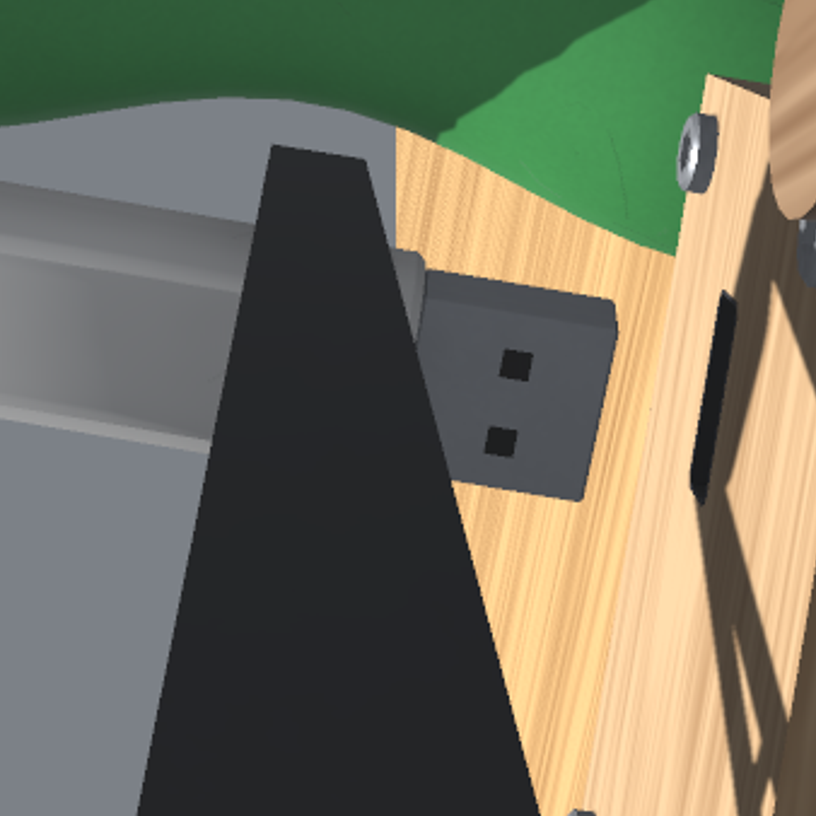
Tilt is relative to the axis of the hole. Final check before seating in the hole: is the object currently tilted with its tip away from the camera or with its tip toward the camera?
It is tilted with its tip 2° toward the camera.

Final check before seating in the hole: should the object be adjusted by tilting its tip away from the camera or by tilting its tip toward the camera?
It should be adjusted by tilting its tip 2° away from the camera.

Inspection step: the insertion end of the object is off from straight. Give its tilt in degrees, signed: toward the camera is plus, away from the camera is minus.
2°

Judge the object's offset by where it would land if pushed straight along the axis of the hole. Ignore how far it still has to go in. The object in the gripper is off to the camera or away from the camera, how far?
To the camera, 6.5 mm.

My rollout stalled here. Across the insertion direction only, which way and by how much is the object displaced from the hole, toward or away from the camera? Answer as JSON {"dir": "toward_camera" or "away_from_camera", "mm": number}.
{"dir": "toward_camera", "mm": 6.5}

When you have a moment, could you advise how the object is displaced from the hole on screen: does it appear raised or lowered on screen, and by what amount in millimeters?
Lowered, 1.4 mm

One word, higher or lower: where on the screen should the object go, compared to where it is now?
higher

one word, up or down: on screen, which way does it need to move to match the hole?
up
